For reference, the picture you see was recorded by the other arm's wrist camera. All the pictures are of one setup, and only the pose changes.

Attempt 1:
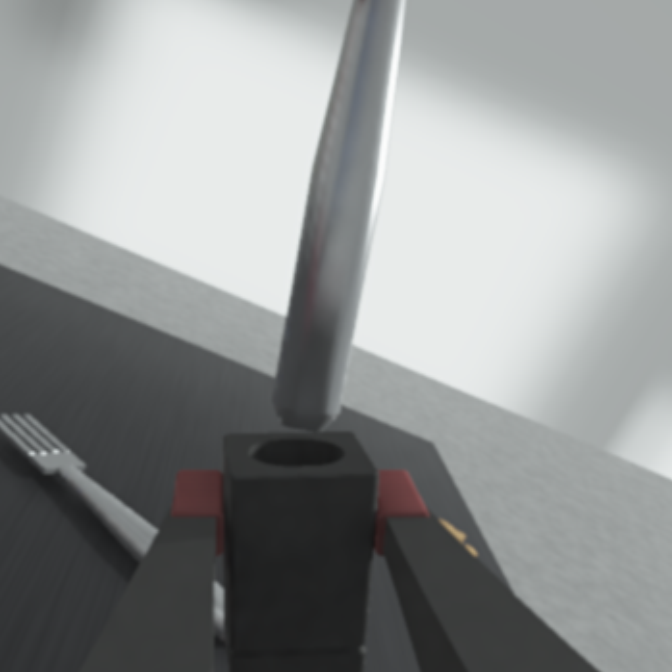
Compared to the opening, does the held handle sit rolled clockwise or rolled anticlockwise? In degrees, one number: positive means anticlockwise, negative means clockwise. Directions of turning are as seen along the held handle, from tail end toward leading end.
-3
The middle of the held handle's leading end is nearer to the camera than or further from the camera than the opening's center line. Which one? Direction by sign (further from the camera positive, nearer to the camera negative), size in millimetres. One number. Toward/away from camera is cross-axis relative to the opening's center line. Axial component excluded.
4.2
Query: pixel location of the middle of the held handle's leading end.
x=301, y=427
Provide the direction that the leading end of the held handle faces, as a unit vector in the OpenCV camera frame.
[-0.15, 0.96, 0.25]

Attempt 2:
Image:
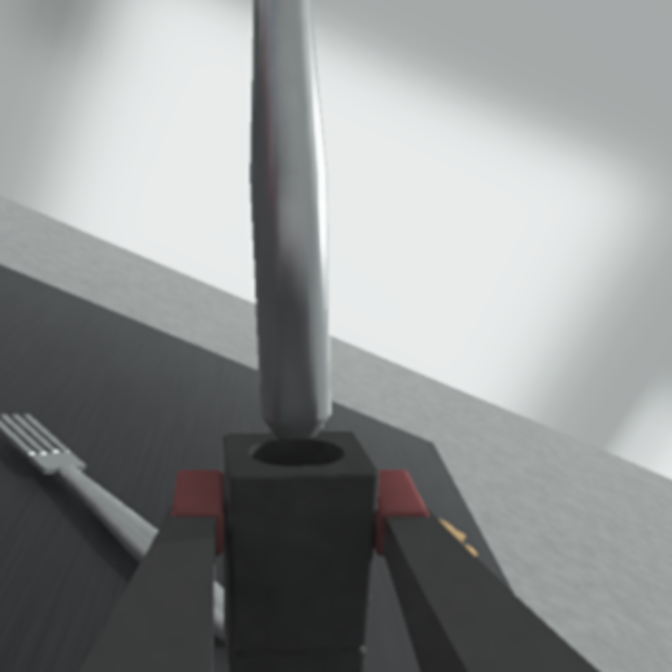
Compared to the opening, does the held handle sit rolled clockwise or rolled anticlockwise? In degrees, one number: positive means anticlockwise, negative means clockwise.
0
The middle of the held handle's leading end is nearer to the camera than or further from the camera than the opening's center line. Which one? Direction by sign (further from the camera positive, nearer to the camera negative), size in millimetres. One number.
1.9
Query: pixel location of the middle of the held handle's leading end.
x=296, y=433
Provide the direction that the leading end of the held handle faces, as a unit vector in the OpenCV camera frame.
[0.06, 0.93, 0.36]

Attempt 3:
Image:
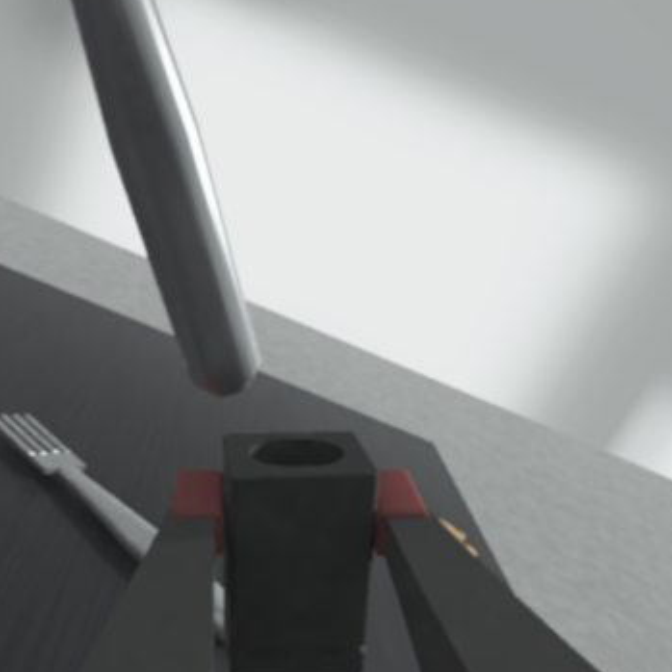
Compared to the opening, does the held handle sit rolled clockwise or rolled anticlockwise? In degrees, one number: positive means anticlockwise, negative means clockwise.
0
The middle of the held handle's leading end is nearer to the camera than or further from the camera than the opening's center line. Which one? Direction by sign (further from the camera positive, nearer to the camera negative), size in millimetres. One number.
-1.5
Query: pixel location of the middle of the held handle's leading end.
x=229, y=385
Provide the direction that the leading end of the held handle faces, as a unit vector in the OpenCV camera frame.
[0.24, 0.71, 0.67]

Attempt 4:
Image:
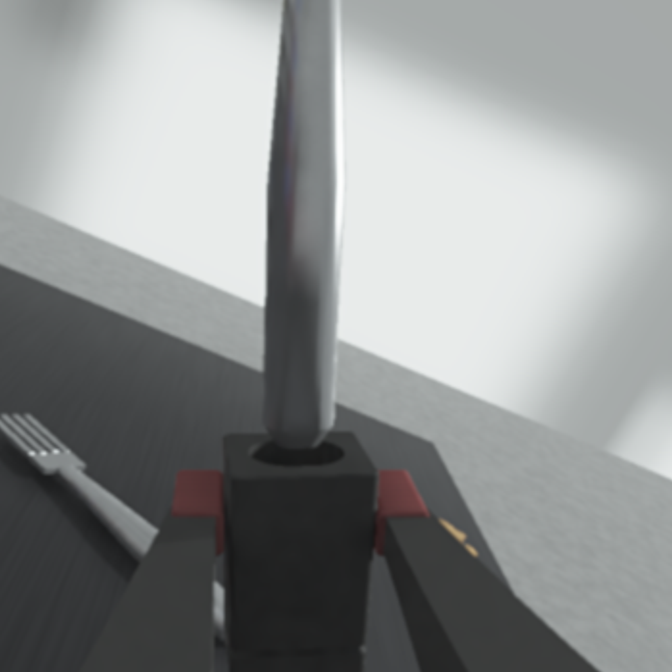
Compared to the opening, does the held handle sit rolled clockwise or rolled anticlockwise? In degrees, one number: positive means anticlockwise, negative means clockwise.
0
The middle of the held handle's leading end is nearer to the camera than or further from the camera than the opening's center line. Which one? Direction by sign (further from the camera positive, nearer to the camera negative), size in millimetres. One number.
0.0
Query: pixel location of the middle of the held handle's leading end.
x=296, y=442
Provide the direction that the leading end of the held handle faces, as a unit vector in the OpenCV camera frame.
[0.00, 0.93, 0.36]

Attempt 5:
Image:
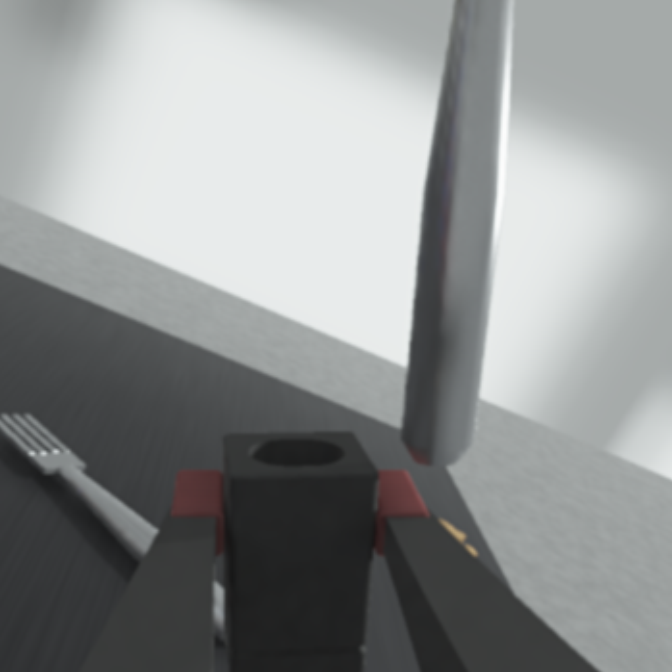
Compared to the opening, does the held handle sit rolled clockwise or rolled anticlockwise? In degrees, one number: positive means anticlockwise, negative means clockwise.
2
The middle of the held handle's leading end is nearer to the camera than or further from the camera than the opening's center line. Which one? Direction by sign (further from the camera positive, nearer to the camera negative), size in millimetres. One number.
-0.4
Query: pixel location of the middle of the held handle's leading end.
x=434, y=460
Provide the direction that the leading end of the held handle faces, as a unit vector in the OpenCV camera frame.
[-0.01, 0.94, 0.34]

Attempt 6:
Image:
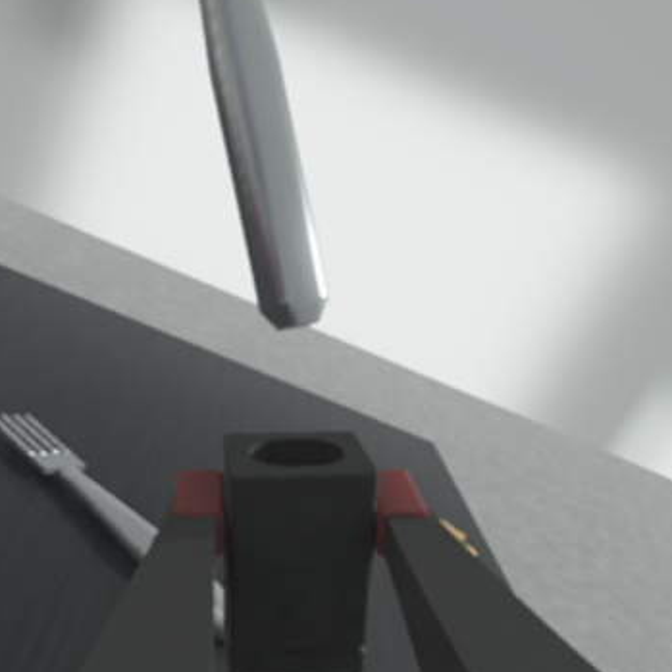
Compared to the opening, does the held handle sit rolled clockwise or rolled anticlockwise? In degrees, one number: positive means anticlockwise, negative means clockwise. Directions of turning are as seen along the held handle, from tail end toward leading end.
19
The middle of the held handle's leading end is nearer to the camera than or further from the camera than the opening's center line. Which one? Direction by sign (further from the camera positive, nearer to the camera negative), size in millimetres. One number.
1.9
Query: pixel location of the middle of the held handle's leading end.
x=298, y=326
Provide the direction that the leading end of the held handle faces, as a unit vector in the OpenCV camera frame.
[0.21, 0.98, 0.06]
